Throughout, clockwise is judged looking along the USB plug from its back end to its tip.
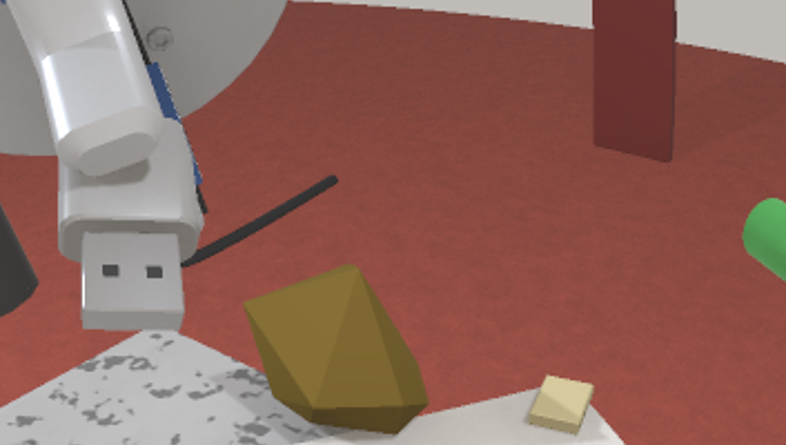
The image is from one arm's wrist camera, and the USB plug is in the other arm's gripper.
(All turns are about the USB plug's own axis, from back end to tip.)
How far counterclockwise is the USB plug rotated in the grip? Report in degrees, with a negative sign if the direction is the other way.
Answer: 22
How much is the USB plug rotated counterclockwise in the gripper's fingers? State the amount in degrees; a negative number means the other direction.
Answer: 22
